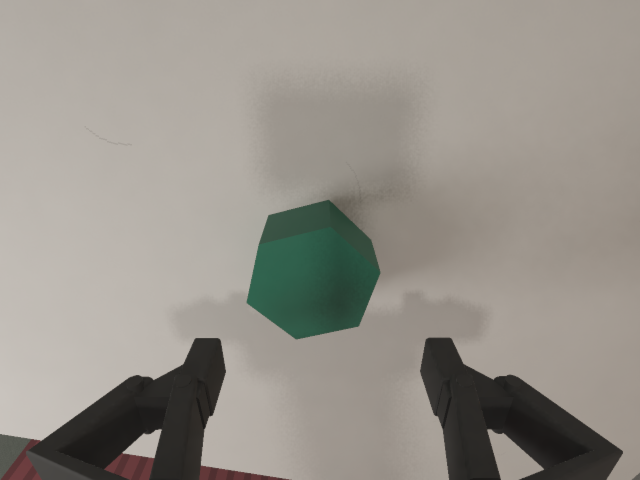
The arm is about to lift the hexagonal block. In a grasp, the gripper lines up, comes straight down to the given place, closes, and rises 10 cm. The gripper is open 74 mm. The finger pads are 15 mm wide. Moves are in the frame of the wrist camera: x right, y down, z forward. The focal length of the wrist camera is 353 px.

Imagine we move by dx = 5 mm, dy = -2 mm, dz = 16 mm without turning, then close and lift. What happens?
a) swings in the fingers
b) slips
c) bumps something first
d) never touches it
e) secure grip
d
